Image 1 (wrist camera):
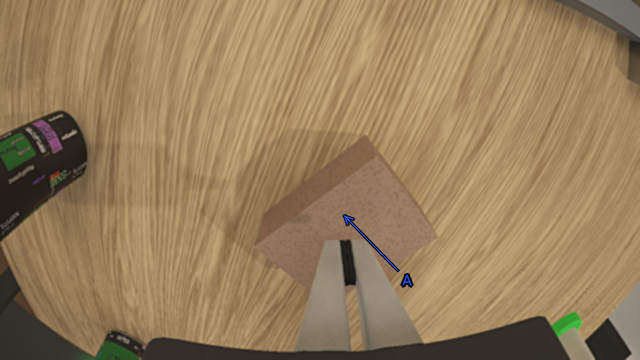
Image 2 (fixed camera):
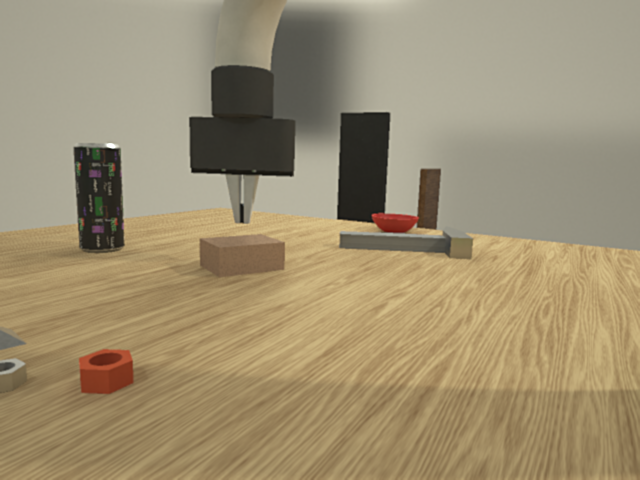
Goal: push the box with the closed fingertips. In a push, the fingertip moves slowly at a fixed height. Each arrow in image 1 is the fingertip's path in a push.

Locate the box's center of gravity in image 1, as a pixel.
[345, 226]
